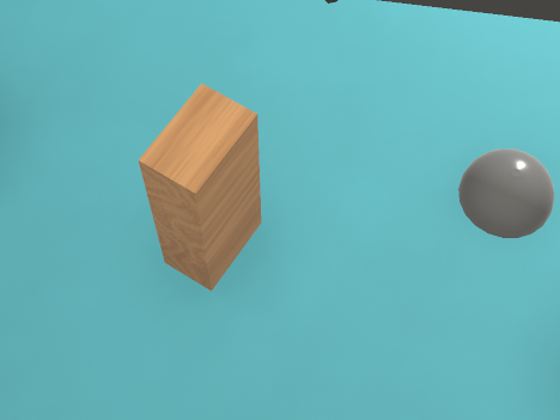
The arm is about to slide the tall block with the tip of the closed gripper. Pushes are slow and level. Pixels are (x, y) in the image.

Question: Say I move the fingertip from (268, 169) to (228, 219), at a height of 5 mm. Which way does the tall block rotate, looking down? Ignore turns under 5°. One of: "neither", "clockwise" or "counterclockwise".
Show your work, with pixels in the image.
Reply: In the image, it goes mostly down.
The center of mass is at (206, 195). Projected to the push's height, it's at (213, 238).
The push's line passes through the center of mass.
Pushing down, through the center of mass, slides it with almost no turn.
Answer: neither
